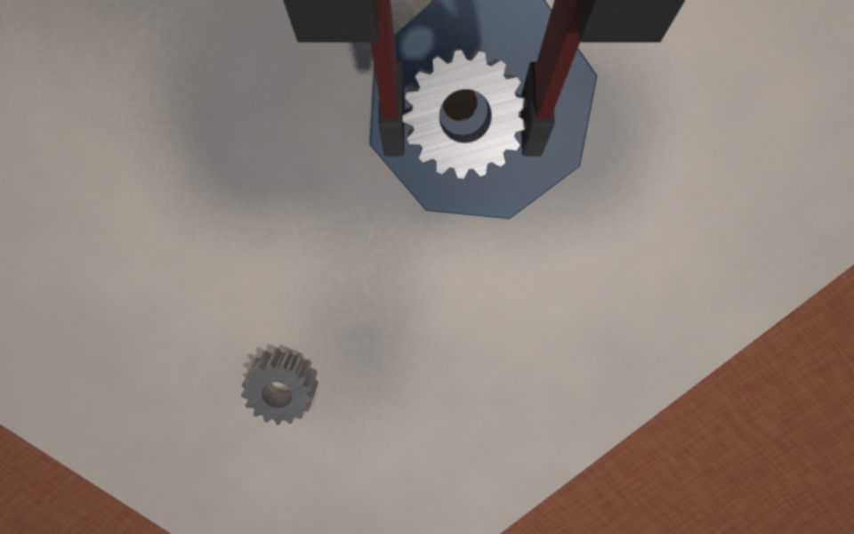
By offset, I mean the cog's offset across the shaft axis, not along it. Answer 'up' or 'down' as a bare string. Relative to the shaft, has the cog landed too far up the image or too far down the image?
up
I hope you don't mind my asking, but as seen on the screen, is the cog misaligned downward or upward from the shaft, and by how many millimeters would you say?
Upward, 1.6 mm
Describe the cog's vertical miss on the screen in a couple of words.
Too far up
